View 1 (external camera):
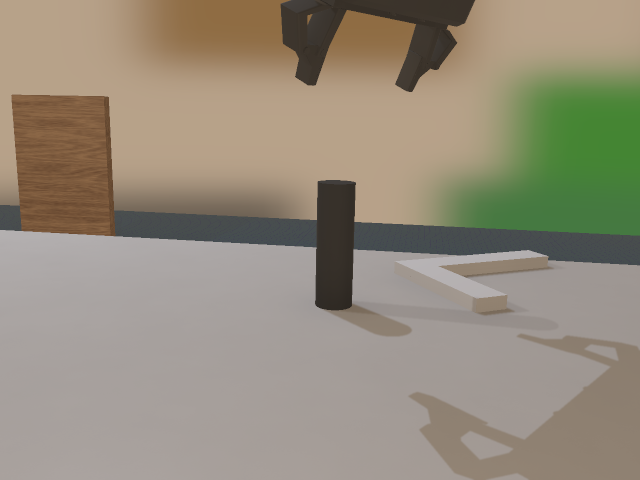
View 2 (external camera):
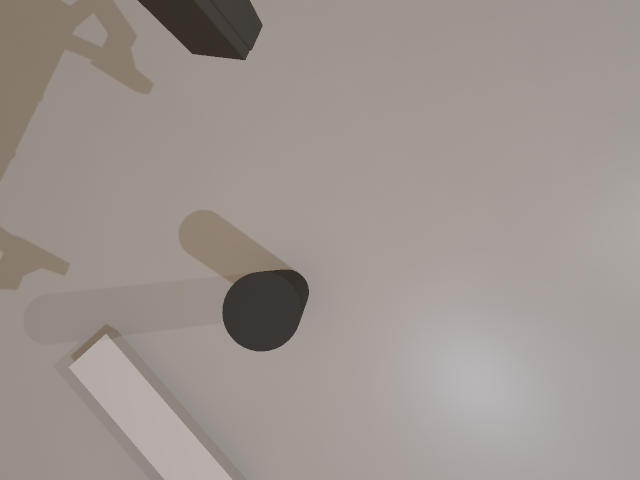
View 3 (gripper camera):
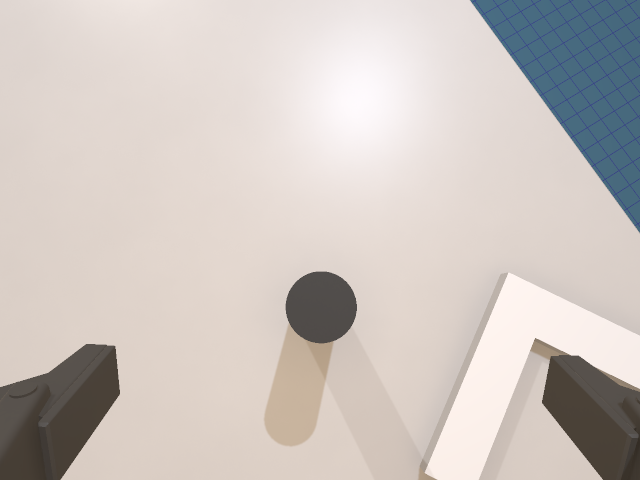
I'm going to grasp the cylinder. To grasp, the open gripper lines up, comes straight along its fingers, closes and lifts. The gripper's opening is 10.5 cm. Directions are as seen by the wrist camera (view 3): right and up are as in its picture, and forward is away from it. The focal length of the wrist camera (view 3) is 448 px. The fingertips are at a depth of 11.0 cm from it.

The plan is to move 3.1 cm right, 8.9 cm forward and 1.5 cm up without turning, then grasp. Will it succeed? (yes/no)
no

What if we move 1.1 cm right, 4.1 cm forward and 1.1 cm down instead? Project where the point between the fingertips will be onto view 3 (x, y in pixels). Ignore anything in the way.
[362, 370]
